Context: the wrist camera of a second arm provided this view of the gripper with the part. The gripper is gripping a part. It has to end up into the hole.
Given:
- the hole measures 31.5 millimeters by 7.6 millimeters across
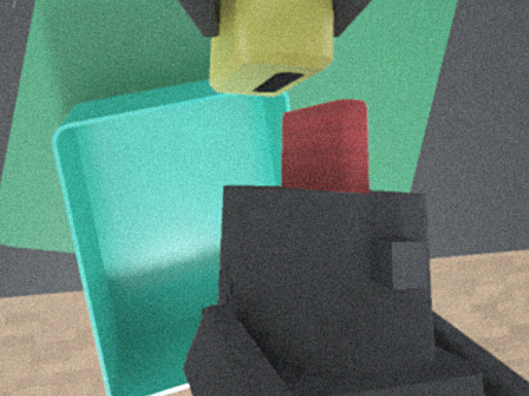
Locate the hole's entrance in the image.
(275, 83)

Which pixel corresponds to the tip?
(320, 107)

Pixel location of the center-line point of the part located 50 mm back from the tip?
(320, 344)

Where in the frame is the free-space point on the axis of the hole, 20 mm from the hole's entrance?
(274, 156)

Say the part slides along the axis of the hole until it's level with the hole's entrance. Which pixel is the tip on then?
(319, 69)

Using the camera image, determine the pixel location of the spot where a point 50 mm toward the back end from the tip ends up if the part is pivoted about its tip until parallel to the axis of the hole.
(321, 344)

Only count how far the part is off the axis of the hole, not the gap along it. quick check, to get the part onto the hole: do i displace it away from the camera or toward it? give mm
away from the camera, 19 mm

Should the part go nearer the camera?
No

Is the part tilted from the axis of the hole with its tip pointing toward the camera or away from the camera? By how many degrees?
away, 0.1 degrees

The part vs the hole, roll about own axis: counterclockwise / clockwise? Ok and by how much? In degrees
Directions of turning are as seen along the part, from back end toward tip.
clockwise, 9.7 degrees

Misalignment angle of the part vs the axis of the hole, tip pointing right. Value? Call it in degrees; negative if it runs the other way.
0.3

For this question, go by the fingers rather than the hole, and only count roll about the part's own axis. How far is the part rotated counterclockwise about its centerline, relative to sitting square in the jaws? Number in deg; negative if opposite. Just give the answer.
19.5

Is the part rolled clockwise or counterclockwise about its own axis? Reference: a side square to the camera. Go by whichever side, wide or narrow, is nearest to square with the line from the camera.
clockwise
